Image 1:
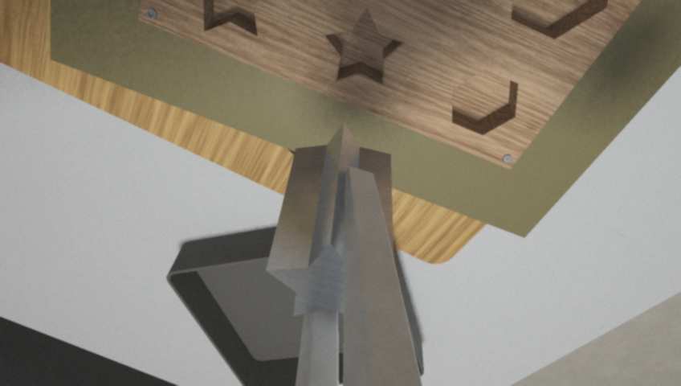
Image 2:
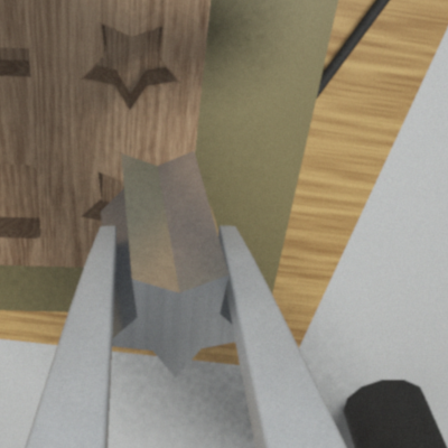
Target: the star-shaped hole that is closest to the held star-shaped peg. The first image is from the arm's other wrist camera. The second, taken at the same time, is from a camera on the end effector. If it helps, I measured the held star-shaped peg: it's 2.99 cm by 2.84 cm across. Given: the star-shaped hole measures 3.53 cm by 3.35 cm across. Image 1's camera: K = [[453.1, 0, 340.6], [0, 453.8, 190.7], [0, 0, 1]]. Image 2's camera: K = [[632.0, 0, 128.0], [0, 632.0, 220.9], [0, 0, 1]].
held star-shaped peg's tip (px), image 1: (342, 163)
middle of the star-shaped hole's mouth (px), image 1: (362, 51)
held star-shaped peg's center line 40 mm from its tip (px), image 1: (332, 259)
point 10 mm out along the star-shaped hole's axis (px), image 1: (361, 60)
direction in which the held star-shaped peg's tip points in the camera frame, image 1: [0.07, -0.65, 0.75]
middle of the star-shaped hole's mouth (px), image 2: (131, 65)
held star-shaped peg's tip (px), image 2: (156, 194)
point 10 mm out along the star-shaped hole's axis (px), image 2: (131, 77)
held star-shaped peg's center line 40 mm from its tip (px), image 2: (173, 295)
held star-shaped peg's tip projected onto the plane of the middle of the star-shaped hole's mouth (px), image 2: (151, 67)
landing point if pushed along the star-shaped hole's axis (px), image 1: (355, 66)
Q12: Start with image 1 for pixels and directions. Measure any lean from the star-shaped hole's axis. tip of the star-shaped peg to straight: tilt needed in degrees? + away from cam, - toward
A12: +4.0°
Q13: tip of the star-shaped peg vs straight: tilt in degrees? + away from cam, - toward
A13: -4.0°
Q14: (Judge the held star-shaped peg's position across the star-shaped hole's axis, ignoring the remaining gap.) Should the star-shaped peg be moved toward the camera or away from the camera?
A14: toward the camera
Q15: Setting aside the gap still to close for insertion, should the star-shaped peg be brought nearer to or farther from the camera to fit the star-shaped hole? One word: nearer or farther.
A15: nearer
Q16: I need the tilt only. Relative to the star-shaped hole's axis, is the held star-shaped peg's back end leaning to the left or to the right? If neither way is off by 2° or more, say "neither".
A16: neither
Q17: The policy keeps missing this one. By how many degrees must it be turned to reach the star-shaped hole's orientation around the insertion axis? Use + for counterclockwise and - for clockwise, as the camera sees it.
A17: -2.0°
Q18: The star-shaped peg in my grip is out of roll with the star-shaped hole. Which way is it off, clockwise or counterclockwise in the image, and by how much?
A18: Counterclockwise, by 2.0°.
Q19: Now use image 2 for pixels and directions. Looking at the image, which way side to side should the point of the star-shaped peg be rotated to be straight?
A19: Right
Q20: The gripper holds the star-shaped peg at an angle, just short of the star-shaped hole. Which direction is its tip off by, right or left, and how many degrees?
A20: Left, 3.7 degrees
